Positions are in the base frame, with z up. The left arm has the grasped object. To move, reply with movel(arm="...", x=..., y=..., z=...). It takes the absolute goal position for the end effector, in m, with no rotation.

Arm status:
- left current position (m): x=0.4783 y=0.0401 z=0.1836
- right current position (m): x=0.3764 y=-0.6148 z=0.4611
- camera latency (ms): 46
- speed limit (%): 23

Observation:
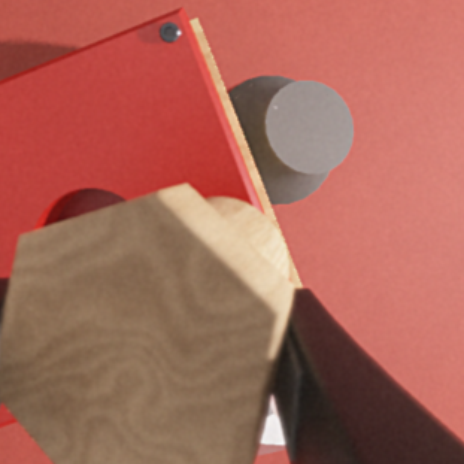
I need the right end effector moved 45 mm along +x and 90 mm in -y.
movel(arm="right", x=0.4214, y=-0.7048, z=0.4611)
